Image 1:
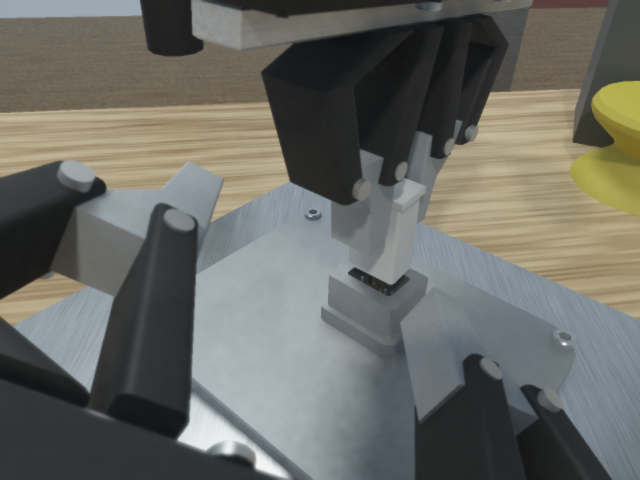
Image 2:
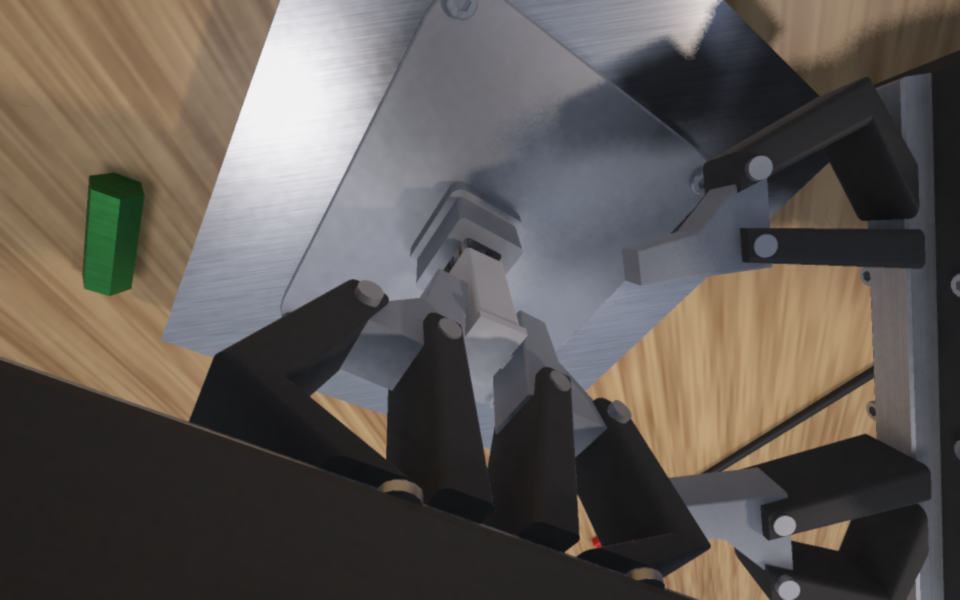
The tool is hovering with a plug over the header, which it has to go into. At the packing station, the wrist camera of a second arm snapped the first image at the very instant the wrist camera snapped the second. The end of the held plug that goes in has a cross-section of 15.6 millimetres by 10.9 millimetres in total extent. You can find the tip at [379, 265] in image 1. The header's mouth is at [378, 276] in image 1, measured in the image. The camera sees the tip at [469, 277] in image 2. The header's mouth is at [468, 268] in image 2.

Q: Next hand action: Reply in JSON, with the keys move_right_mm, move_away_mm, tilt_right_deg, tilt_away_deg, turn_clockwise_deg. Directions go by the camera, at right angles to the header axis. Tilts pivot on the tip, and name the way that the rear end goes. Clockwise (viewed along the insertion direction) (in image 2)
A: {"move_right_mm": 0.1, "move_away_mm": -0.1, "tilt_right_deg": -2, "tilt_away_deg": -1, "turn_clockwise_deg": 2}
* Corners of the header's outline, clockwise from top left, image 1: [346, 273], [368, 256], [411, 278], [389, 297]
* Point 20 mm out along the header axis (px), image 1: [384, 219]
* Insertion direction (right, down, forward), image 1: [-0.02, 0.81, 0.58]
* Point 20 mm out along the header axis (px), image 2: [474, 316]
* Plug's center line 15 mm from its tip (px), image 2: [475, 315]
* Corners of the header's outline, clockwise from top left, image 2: [466, 236], [503, 255], [470, 298], [434, 281]
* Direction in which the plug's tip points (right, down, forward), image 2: [-0.11, -0.61, 0.78]
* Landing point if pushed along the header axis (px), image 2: [468, 269]
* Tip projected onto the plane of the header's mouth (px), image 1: [378, 275]
